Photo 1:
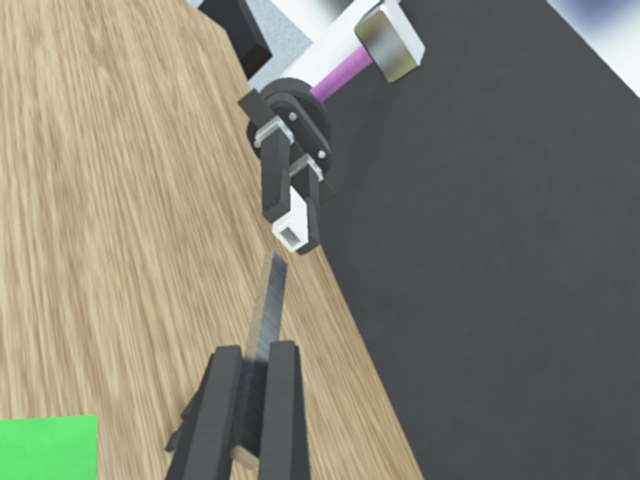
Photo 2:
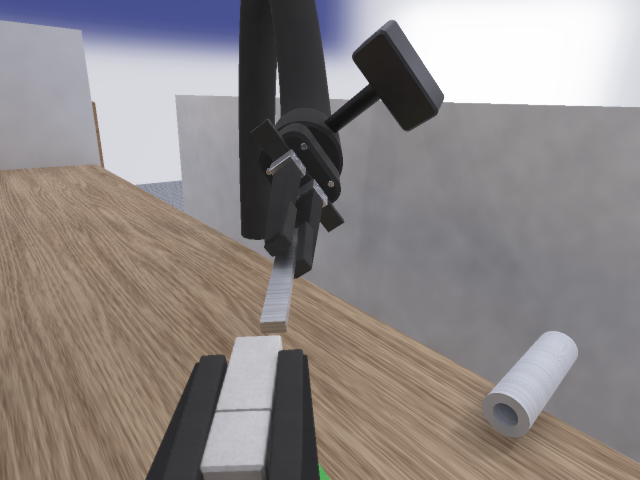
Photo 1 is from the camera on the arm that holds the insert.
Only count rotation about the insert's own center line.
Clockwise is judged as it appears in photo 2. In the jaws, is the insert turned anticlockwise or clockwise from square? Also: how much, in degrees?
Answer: 31° clockwise
